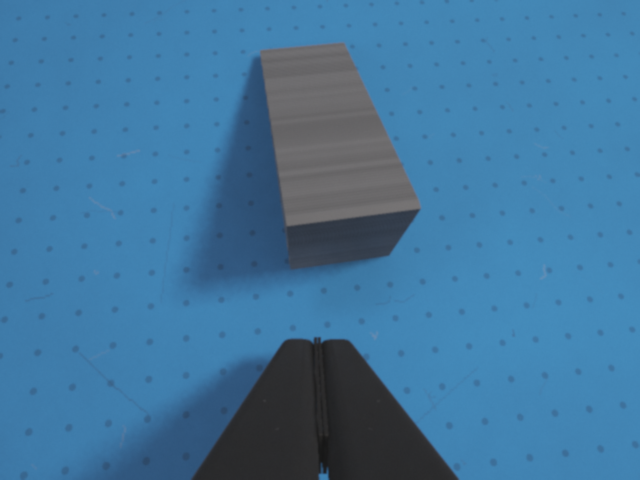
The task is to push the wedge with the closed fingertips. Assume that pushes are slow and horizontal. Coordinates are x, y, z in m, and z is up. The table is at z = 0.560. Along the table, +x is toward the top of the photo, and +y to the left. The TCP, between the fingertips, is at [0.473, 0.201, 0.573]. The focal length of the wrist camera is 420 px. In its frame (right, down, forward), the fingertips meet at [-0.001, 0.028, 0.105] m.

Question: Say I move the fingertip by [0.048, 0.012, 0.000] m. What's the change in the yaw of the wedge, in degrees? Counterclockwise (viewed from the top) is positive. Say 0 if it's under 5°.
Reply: -22
